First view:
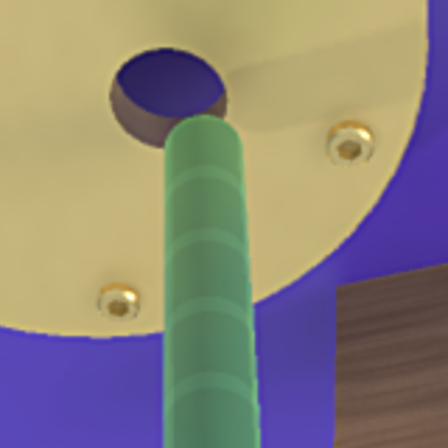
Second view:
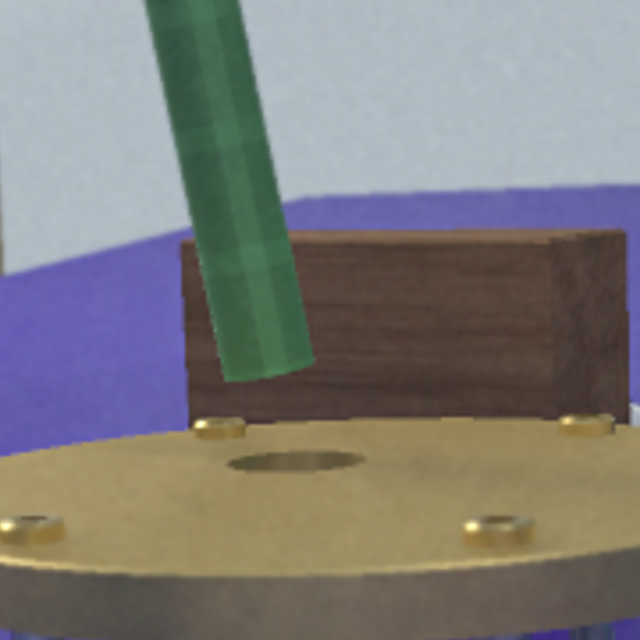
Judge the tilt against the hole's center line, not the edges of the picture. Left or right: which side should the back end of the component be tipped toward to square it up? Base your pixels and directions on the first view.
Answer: Left

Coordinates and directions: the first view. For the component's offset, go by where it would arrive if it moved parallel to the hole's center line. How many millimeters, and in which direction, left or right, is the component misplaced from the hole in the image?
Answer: 5 mm, right

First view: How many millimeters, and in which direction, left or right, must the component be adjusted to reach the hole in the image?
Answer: 5 mm, left

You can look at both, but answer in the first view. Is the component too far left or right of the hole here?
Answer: right

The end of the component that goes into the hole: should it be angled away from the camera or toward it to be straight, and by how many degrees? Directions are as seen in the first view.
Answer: Toward the camera, 9°
